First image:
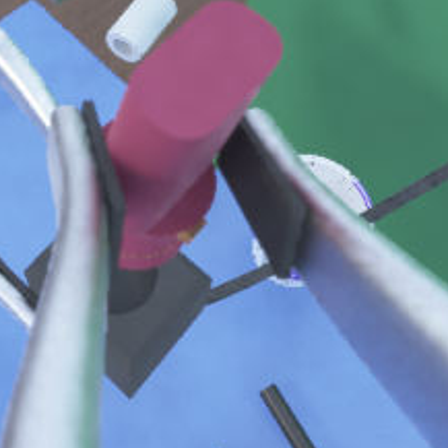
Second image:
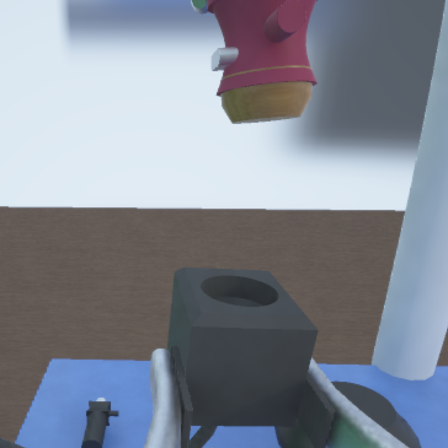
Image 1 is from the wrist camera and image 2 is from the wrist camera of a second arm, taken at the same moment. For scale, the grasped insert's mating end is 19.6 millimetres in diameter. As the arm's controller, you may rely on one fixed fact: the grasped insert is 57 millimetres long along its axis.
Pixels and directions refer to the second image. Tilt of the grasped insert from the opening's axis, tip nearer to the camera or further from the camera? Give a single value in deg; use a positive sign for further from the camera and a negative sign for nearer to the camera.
-4.9
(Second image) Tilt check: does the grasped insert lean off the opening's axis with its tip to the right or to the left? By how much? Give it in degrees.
right, 10.1 deg
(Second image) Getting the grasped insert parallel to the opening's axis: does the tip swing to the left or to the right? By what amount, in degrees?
left, 10.1 deg
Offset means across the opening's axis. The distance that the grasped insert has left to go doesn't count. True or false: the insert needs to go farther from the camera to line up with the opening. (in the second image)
False
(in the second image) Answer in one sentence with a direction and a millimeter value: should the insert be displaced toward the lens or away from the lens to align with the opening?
It should be displaced 4 mm toward the lens.
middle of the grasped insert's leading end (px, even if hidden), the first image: [124, 221]
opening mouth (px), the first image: [114, 269]
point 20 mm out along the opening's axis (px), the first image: [113, 241]
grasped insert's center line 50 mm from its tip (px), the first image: [194, 91]
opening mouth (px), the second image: [239, 289]
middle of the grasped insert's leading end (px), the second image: [265, 120]
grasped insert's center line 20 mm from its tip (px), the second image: [264, 21]
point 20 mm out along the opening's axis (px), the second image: [251, 213]
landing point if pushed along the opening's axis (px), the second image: [239, 284]
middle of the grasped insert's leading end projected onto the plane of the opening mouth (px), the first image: [124, 283]
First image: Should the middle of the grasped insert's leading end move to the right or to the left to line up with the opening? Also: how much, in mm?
left, 2 mm
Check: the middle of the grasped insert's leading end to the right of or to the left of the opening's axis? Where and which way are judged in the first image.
right
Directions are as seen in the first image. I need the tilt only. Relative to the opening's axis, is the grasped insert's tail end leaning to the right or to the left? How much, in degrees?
right, 11.2 deg
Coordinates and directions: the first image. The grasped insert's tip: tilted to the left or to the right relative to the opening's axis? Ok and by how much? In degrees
left, 11.2 deg
